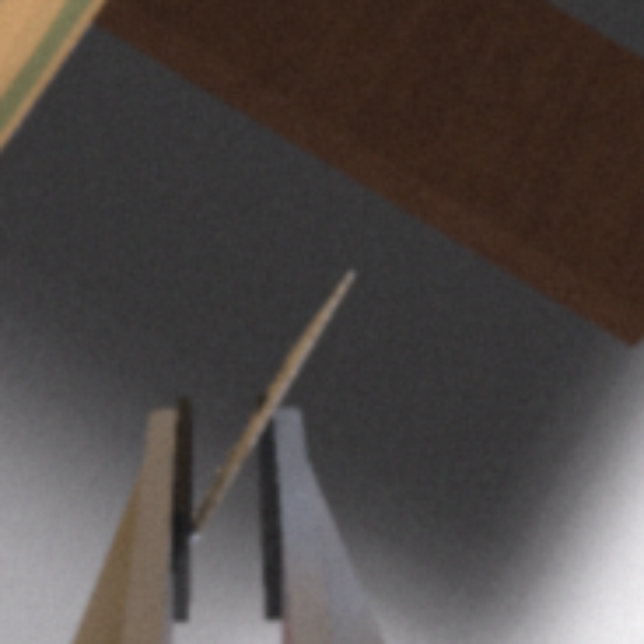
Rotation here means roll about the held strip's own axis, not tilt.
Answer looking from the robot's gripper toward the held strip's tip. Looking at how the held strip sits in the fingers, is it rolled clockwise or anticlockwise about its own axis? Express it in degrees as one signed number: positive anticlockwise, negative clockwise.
-32
